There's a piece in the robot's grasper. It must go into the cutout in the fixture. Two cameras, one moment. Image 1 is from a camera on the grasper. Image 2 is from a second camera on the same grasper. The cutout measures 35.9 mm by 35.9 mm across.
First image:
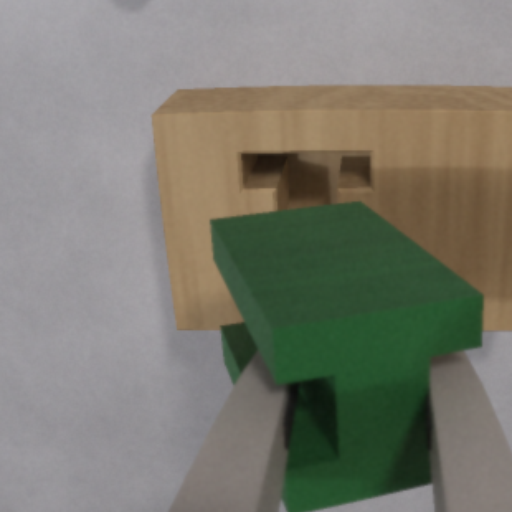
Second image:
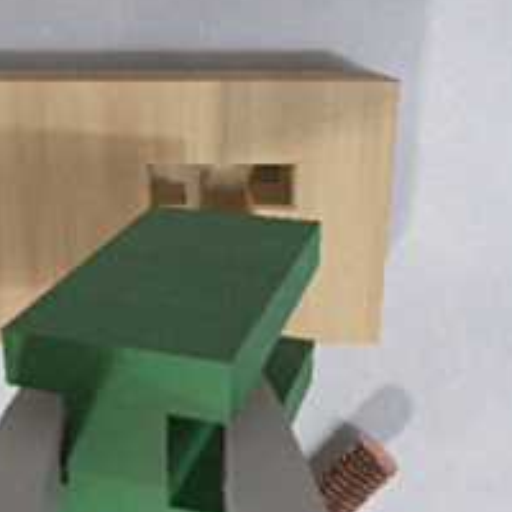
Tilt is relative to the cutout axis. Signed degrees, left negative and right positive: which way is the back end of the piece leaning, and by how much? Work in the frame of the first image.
+18°
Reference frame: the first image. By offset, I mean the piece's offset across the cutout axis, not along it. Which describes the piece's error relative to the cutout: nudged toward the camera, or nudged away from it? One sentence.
It's nudged toward the camera.
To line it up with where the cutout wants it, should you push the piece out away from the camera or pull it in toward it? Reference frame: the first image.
Push out
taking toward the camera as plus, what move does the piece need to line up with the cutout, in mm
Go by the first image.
-1.1 mm
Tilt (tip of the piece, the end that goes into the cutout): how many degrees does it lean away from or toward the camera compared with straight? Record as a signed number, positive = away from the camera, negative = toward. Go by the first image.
11°
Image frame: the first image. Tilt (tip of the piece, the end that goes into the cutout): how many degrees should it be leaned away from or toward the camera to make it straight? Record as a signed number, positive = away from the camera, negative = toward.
-11°
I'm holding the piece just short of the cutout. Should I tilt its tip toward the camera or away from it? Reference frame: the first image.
Toward the camera.
